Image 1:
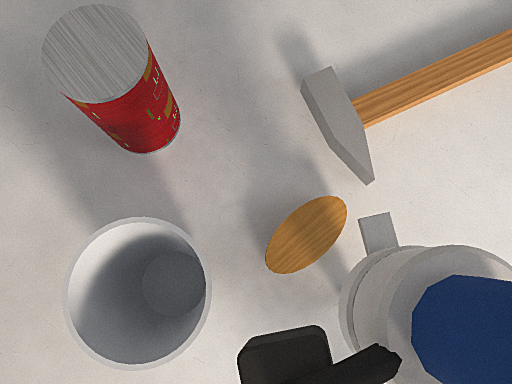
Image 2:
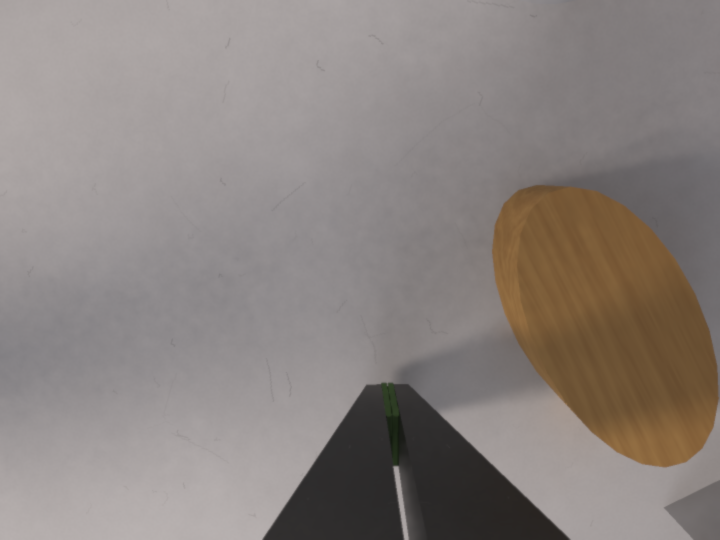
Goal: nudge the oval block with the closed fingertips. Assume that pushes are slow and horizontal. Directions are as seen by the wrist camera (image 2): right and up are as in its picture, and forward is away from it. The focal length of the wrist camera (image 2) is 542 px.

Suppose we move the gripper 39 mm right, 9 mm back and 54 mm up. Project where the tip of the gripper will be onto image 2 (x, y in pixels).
(526, 226)

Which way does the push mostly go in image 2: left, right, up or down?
up

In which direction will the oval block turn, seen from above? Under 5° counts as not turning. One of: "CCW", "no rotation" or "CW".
CW

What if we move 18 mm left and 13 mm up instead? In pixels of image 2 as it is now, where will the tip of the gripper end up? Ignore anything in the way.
(327, 361)
